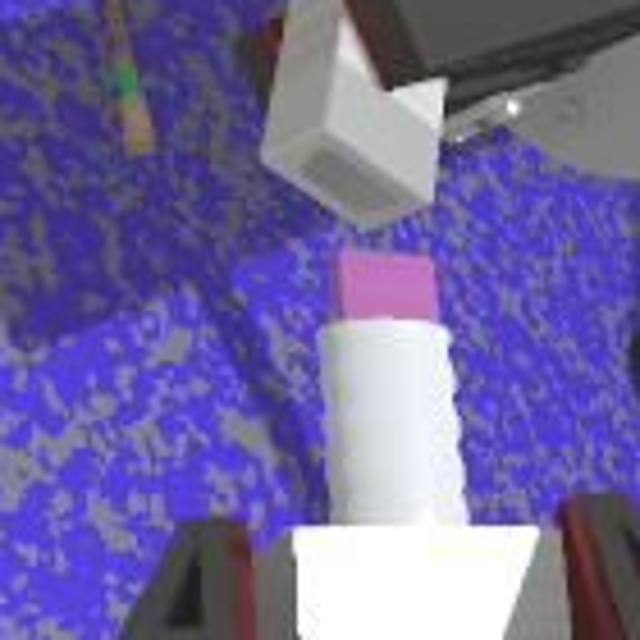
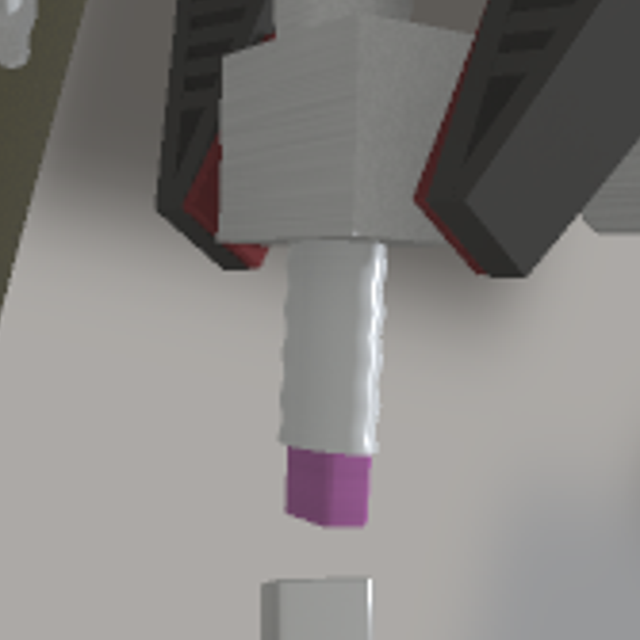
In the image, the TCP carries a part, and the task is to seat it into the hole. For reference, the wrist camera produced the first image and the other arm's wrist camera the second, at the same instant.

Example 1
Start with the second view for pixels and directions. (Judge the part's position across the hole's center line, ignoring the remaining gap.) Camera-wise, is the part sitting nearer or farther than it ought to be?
nearer

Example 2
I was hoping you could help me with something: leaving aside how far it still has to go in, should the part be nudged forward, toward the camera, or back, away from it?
back

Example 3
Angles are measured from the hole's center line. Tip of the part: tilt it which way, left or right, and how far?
4.6° to the right

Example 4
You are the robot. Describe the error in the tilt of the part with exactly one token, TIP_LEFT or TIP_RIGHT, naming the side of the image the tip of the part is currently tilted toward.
TIP_LEFT

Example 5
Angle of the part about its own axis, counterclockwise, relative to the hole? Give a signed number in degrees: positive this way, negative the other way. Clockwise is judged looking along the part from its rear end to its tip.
23.1

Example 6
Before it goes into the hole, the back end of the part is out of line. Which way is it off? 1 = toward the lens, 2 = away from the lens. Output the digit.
1

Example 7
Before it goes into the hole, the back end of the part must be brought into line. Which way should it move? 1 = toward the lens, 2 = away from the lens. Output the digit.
2

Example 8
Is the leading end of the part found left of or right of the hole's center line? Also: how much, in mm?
Right, 0.9 mm

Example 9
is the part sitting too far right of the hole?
yes
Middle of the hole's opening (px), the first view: (346, 183)
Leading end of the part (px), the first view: (376, 261)
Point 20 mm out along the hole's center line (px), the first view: (319, 351)
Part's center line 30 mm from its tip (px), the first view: (402, 545)
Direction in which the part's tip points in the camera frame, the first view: [-0.03, -0.90, 0.44]
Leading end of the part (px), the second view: (321, 519)
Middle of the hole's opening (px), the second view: (314, 580)
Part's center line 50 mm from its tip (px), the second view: (341, 60)
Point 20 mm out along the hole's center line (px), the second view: (310, 406)
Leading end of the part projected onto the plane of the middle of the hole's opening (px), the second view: (322, 578)
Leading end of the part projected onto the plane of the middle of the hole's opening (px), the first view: (383, 209)
